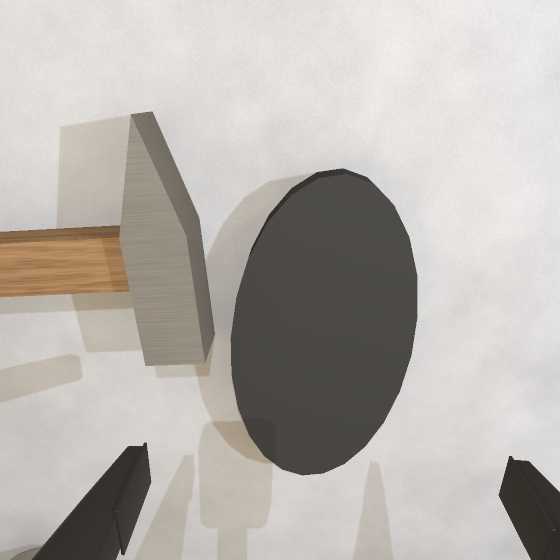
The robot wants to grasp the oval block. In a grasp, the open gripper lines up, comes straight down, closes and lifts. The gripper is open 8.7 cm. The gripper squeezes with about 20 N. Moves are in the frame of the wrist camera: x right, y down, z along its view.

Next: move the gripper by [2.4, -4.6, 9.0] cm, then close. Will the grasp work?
No.

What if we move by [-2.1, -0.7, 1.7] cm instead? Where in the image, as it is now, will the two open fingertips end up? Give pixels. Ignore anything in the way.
[91, 415] and [397, 426]

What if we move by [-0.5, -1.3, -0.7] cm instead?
[121, 420] and [498, 434]
